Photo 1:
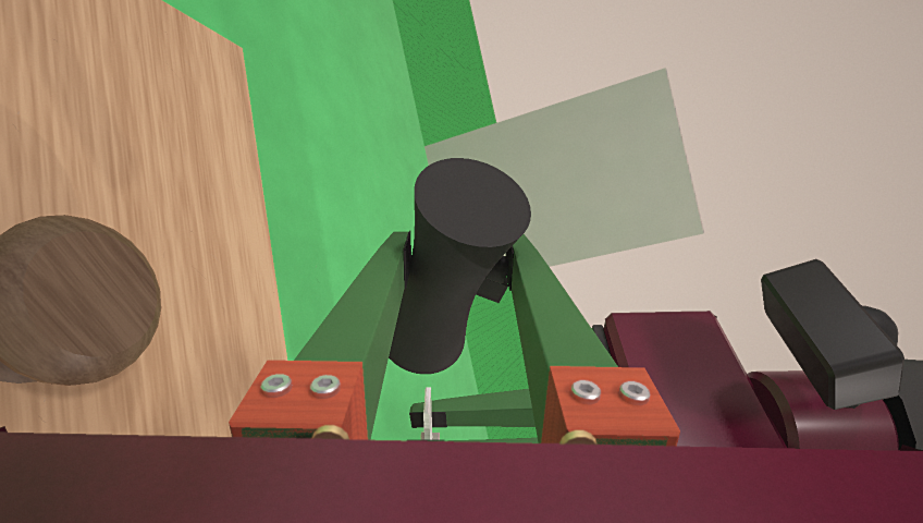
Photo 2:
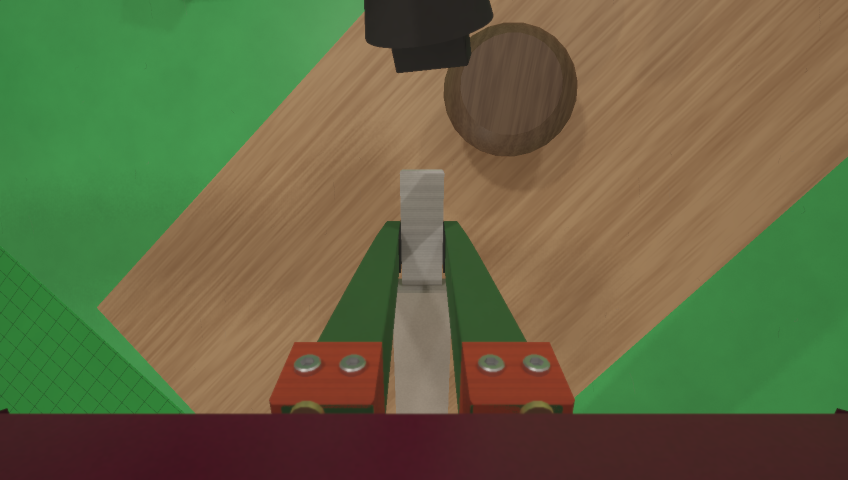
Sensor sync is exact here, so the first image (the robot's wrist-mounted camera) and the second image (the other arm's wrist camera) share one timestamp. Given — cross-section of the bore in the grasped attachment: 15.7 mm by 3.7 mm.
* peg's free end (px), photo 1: (427, 399)
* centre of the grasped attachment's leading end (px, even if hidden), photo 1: (417, 346)
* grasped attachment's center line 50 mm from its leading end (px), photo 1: (445, 273)
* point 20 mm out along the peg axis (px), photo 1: (426, 371)
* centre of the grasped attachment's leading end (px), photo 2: (434, 63)
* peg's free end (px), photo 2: (422, 170)
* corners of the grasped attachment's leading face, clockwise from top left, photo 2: (403, 61), (471, 53), (468, 66), (395, 73)
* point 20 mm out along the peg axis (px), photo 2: (422, 107)
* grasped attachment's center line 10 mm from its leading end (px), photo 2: (428, 29)
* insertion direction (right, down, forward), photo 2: [0.00, 0.89, 0.45]
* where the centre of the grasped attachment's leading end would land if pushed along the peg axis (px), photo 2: (432, 167)
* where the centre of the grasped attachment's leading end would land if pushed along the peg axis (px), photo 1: (419, 392)

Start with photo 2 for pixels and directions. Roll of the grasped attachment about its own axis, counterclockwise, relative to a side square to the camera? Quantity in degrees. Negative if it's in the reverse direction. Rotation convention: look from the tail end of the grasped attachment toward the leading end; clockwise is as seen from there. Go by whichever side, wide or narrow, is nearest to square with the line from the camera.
-13

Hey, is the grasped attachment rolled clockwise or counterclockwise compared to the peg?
clockwise

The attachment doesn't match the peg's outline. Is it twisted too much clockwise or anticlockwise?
clockwise

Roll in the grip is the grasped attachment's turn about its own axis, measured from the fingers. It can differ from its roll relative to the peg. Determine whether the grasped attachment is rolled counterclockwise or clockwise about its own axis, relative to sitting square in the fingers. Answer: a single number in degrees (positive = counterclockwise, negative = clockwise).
-13

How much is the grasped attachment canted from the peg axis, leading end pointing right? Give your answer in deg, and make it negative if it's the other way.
10

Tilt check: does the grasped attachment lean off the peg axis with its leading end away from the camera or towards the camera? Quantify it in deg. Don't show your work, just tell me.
away, 14°

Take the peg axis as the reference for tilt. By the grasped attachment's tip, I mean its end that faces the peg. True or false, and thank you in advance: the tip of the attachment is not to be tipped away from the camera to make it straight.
True

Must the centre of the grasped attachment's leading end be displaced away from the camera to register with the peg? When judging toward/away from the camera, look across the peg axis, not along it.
no

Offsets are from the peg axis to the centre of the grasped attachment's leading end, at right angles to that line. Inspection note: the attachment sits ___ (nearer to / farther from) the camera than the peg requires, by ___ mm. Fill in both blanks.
Farther from, 3.7 mm
